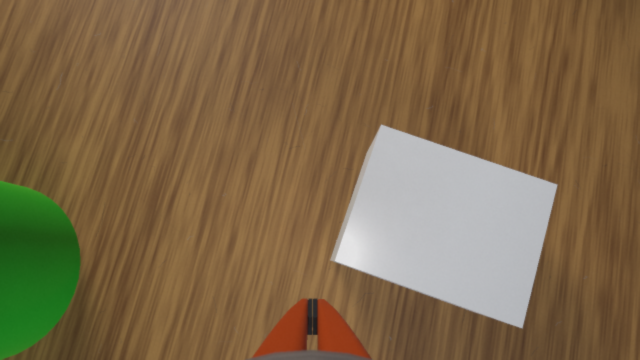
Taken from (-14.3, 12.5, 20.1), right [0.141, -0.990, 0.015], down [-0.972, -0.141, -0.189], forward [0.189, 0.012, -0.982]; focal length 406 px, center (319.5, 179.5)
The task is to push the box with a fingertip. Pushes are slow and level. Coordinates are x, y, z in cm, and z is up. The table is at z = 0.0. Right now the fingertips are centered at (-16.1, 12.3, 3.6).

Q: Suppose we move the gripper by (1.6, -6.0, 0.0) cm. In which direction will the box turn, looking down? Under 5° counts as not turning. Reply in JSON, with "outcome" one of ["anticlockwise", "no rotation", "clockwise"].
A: {"outcome": "anticlockwise"}

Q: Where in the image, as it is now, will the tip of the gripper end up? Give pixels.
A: (469, 287)

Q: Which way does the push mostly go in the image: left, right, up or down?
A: right

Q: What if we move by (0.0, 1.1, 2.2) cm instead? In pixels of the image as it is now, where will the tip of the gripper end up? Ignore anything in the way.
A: (279, 309)

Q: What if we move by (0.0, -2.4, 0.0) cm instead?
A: (373, 315)

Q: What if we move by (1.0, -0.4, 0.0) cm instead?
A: (325, 283)

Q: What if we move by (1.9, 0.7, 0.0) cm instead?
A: (303, 254)
